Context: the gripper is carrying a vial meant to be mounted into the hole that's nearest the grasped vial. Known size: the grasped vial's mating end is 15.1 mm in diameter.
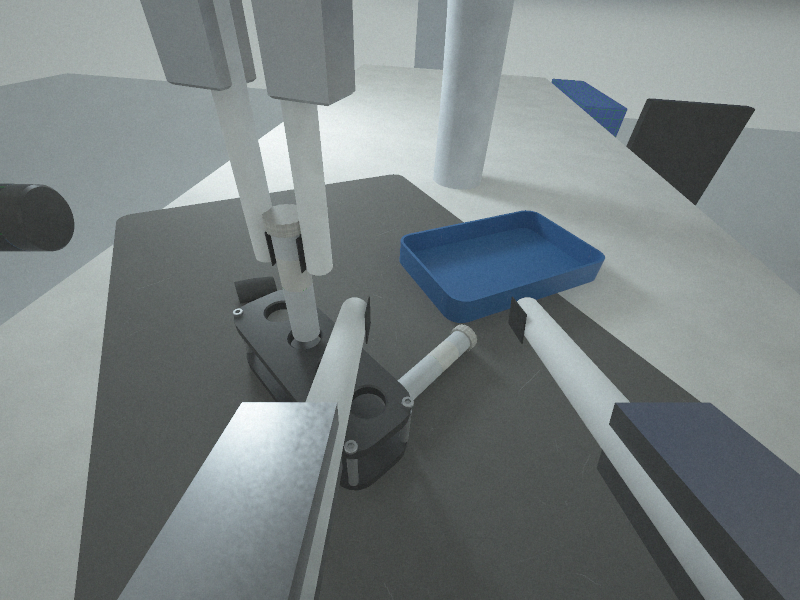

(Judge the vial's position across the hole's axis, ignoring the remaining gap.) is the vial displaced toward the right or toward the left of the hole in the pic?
toward the right

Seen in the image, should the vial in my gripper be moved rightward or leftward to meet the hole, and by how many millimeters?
Leftward, 1 mm
